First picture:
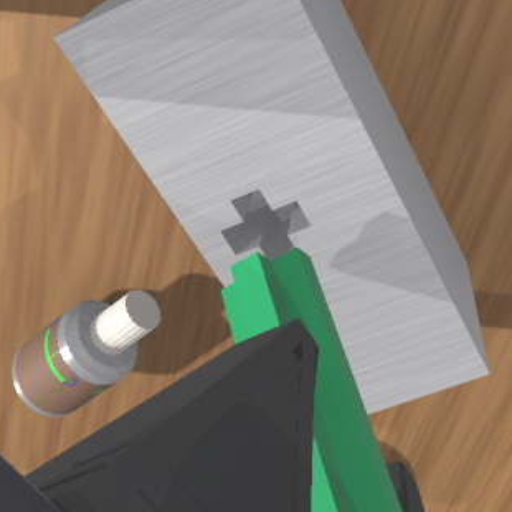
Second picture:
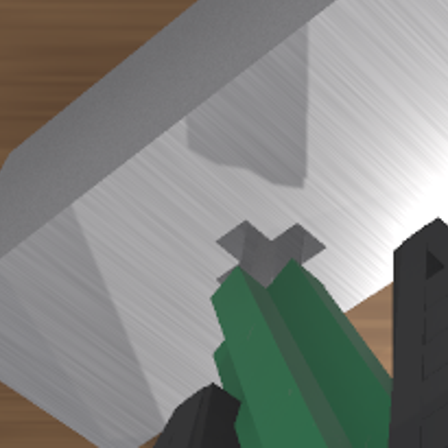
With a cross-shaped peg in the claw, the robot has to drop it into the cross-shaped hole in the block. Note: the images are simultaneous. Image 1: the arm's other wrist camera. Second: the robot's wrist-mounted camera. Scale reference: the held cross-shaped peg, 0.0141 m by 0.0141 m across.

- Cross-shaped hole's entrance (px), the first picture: (265, 228)
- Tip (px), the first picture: (266, 273)
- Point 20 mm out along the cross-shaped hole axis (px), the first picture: (245, 304)
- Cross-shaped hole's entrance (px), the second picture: (270, 263)
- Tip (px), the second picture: (267, 317)
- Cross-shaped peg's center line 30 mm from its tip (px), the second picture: (321, 423)
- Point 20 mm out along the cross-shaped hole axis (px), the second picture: (250, 395)
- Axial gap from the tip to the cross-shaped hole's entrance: 10.6 mm
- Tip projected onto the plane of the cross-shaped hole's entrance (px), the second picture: (277, 252)
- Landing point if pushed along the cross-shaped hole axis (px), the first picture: (274, 235)

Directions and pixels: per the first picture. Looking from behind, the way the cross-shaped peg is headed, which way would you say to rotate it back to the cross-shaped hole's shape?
Clockwise.

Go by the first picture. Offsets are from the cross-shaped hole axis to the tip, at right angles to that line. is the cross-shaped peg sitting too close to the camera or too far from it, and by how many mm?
too far from the camera, 1.0 mm

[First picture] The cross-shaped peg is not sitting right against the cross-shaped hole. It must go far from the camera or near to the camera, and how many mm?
Near to the camera, by 1.0 mm.

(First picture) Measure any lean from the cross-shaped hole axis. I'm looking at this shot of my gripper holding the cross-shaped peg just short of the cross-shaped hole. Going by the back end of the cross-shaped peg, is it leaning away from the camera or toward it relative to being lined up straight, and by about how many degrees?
Away from the camera, 19°

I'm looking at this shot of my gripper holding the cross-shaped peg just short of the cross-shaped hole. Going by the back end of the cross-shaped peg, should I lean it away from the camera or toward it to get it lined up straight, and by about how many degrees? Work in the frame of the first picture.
Toward the camera, 19°

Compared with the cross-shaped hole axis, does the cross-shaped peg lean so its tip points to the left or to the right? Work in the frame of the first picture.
Left

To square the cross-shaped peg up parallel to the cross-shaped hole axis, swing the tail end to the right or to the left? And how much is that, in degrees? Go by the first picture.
Left, 27°

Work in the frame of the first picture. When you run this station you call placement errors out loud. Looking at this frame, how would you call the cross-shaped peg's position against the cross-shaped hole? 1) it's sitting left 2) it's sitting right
2
